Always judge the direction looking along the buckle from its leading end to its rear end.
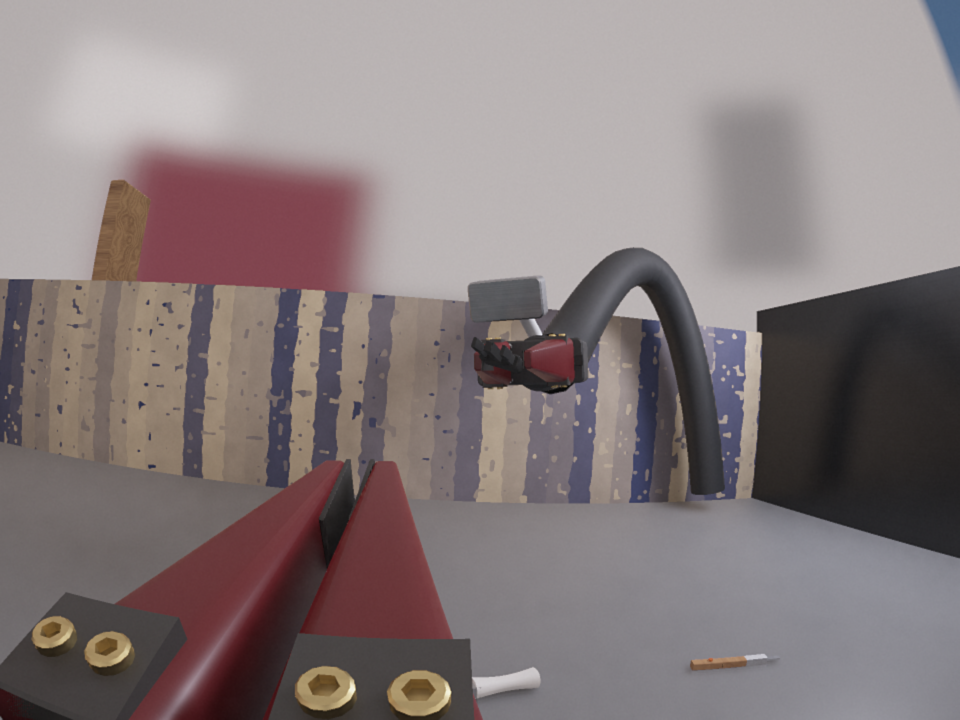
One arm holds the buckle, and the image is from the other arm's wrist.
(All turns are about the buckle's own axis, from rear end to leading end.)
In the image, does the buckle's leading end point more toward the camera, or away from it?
Toward

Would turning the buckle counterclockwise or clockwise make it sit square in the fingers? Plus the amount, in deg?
18° counterclockwise

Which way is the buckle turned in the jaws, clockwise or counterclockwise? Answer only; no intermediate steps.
Clockwise
